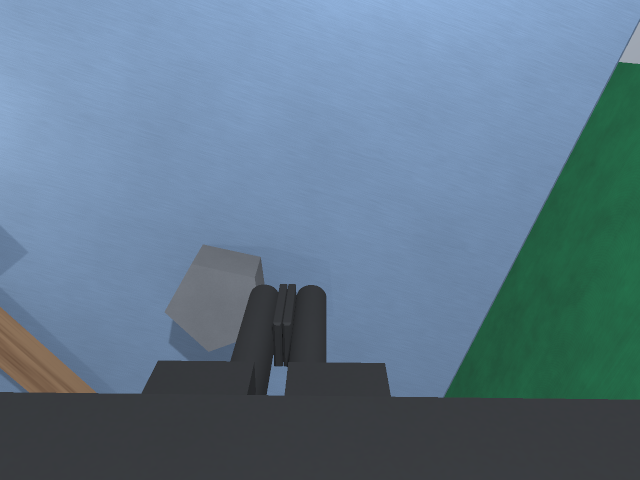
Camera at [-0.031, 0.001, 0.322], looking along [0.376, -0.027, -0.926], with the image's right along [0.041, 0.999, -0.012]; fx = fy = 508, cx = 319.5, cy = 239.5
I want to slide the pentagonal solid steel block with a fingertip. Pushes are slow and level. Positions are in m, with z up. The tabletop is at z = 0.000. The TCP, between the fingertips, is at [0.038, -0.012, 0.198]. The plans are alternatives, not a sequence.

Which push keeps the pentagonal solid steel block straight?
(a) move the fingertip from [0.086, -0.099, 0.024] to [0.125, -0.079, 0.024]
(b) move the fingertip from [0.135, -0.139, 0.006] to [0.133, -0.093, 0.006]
(b)

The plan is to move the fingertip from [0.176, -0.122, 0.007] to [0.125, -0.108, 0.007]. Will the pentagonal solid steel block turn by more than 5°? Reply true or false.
true

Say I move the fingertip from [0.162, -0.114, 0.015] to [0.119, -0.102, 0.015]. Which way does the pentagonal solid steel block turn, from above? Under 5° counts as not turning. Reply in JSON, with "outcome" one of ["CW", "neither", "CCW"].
{"outcome": "CW"}

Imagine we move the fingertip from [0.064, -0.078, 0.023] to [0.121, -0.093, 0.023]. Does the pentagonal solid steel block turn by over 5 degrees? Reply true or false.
true

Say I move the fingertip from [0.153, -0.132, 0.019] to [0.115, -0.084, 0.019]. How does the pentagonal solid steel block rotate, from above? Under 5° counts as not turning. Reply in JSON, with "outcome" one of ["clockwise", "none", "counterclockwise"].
{"outcome": "clockwise"}

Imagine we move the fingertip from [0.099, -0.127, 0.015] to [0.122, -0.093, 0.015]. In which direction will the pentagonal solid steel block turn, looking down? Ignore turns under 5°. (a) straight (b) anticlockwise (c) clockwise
a

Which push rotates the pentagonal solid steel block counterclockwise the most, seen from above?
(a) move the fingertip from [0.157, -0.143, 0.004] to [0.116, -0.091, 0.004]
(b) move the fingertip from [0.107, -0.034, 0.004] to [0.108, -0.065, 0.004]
(b)

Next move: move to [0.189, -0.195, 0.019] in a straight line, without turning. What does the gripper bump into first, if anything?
Nothing
